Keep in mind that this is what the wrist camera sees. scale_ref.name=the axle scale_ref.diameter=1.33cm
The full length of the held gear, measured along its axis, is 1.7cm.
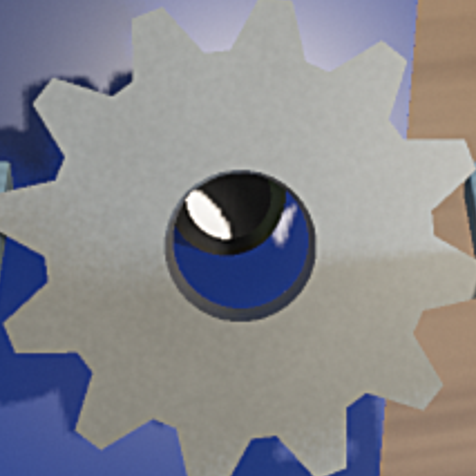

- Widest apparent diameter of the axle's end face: 85 px
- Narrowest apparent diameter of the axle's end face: 84 px
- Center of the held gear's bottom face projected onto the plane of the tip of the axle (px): (228, 238)
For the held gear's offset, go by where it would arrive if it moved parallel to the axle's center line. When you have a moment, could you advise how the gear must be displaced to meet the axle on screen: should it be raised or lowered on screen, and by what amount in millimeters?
Raised, 4.7 mm
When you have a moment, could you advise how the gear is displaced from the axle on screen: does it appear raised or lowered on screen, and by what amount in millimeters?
Lowered, 4.7 mm
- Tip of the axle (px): (229, 195)
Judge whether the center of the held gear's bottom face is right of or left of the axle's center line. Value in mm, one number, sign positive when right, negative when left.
-0.1
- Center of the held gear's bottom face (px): (240, 240)
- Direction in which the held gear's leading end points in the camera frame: [-0.05, -0.06, 1.00]
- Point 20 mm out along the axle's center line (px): (256, 194)
